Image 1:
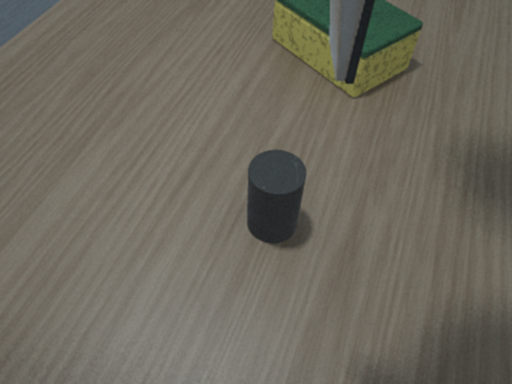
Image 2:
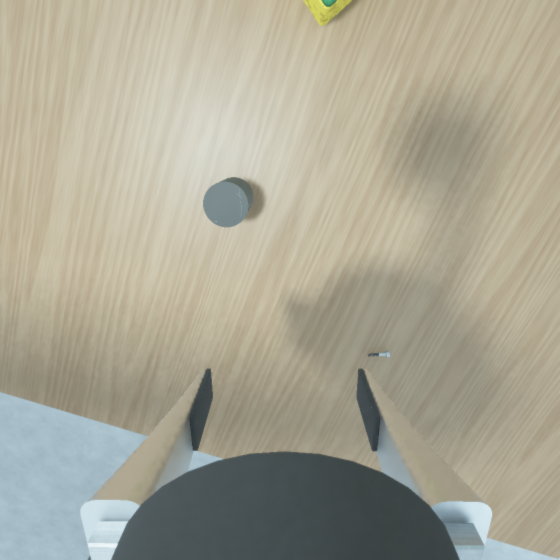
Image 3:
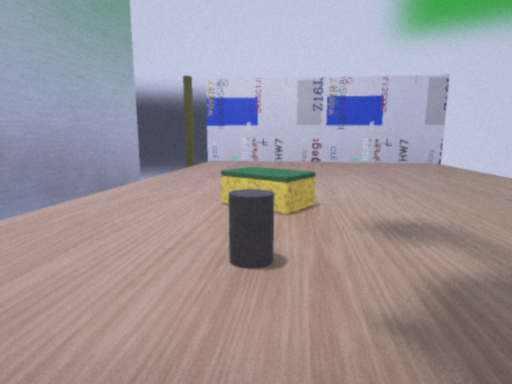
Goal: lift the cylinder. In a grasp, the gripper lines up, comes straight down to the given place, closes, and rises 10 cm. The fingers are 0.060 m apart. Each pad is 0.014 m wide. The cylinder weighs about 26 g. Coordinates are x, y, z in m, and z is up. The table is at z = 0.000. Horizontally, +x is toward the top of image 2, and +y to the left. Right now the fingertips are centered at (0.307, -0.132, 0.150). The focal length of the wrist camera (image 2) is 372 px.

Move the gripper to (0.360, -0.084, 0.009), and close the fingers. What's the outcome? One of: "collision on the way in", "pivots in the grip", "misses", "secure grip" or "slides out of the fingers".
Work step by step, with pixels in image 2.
Open fingertips: (177, 206) and (260, 206)
Their height above the table: 0.009 m
Way in: clear.
The fingers overlap it by 0.035 m from their tips.
Width at the pads: 0.028 m
Once gripped, the pads press on it head-on.
Weight: about 26 g
Center of mass: (230, 200), 0.006 m horizontally from the middle of where it's gripped
The pads can hold that.
Answer: secure grip

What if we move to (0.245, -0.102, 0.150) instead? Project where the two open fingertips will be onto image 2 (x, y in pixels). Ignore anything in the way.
(157, 495) and (284, 496)

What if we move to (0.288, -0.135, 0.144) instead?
(224, 412) and (358, 412)

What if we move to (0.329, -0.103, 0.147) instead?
(140, 332) and (288, 332)

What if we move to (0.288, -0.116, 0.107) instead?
(200, 366) and (310, 367)

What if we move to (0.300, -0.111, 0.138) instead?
(171, 382) and (304, 382)

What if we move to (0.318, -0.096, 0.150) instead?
(122, 360) and (270, 360)

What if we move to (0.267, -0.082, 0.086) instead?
(153, 378) and (251, 378)
